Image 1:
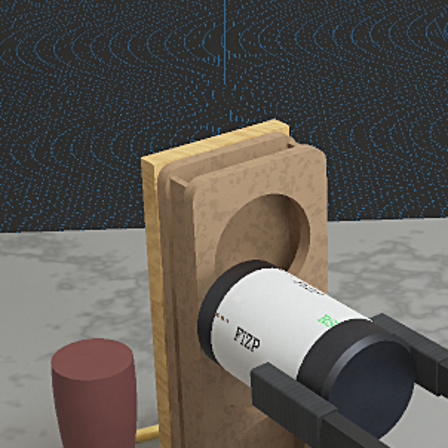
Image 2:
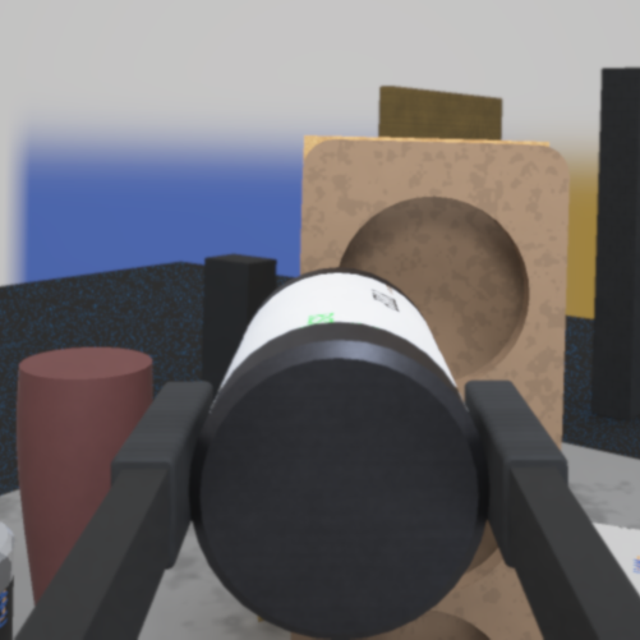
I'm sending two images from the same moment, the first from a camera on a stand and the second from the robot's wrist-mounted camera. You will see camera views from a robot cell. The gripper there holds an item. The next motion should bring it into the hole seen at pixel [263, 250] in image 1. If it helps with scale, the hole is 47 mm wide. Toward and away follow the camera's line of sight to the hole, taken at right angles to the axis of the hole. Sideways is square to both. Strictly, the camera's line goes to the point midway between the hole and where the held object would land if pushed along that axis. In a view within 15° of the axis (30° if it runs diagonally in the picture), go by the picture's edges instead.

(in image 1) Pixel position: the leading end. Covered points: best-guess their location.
[241, 311]
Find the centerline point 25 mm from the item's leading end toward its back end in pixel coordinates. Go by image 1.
[280, 336]
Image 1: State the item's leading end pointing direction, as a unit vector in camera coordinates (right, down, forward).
[-0.56, -0.29, 0.78]
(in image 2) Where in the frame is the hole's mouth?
[432, 293]
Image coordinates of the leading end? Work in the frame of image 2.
[338, 361]
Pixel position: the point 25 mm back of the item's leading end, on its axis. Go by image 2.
[338, 393]
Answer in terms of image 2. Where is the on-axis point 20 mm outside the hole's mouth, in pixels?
[441, 309]
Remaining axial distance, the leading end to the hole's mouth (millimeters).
15.0 mm
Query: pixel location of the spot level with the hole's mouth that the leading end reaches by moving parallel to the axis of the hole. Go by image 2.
[338, 346]
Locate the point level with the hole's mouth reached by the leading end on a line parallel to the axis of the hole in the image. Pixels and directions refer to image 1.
[218, 296]
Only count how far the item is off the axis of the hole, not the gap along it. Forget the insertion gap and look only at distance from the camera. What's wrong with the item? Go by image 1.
Too close to the camera.
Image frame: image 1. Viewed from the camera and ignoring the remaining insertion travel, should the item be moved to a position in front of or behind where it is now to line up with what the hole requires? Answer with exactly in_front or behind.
behind
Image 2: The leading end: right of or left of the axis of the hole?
left
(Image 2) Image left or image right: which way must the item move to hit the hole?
Image right
